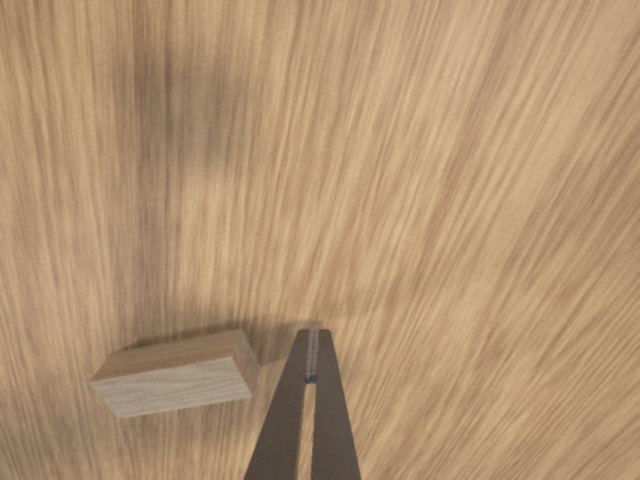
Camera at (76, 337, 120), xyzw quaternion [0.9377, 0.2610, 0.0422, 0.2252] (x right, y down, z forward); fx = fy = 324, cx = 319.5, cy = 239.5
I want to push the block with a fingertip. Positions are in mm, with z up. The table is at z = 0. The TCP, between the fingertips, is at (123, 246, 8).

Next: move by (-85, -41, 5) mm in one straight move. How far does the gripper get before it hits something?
All the way
